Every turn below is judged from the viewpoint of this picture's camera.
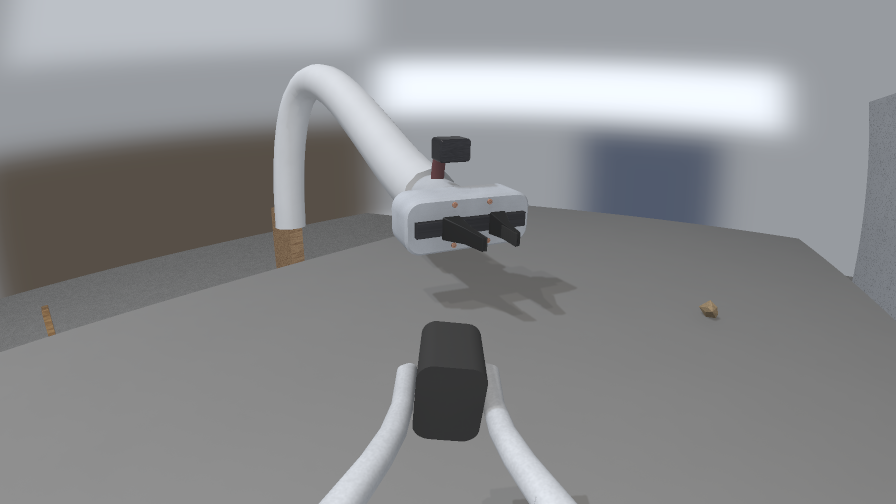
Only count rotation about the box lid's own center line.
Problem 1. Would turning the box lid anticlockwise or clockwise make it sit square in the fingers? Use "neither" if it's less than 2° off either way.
Anticlockwise
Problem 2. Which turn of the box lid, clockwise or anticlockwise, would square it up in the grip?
Anticlockwise
